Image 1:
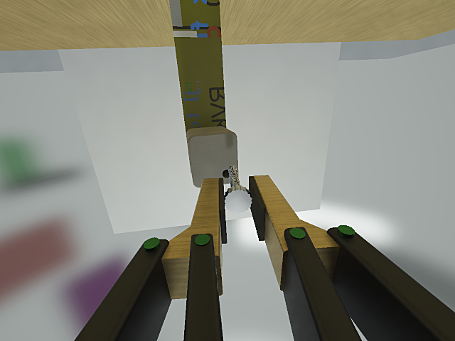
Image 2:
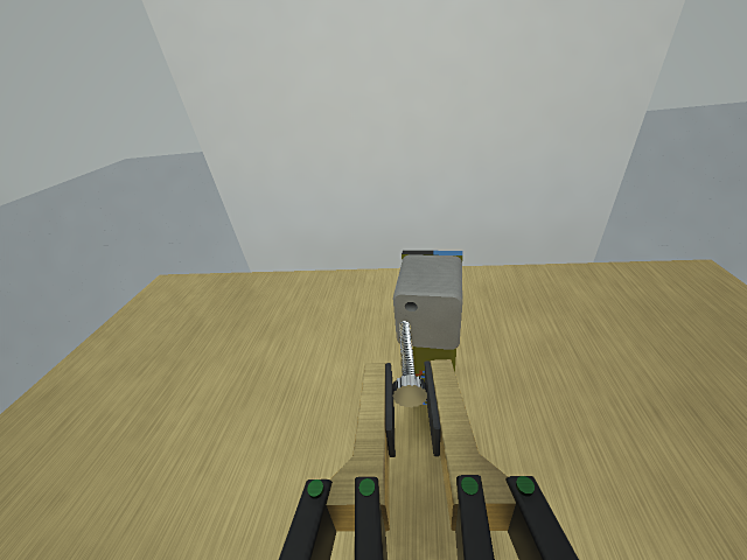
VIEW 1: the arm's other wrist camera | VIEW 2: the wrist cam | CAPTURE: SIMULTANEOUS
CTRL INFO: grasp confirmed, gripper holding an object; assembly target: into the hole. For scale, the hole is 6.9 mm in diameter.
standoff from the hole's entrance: 8 mm
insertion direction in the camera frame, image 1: [-0.23, -0.32, 0.92]
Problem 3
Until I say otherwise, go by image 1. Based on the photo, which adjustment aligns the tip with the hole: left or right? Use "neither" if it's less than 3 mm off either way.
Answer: neither
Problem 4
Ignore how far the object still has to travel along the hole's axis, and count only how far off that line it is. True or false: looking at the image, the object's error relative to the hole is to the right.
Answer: True
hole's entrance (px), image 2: [411, 306]
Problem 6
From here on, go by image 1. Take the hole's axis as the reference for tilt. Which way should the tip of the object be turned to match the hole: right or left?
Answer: Left
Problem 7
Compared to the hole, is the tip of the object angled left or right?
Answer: Right.
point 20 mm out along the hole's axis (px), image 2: [406, 333]
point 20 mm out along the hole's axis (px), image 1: [233, 183]
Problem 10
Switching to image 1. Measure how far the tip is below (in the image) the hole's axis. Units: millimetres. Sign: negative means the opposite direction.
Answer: -6
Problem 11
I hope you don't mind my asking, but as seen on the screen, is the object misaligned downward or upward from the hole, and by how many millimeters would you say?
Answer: Upward, 6 mm
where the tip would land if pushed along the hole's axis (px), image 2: [406, 315]
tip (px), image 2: [404, 325]
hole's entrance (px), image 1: [226, 173]
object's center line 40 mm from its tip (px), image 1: [237, 197]
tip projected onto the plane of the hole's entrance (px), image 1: [229, 165]
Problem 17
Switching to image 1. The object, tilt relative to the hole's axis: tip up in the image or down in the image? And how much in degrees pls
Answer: up, 4°
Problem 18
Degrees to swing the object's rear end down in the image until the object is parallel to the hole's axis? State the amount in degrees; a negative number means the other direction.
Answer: -4
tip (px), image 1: [232, 169]
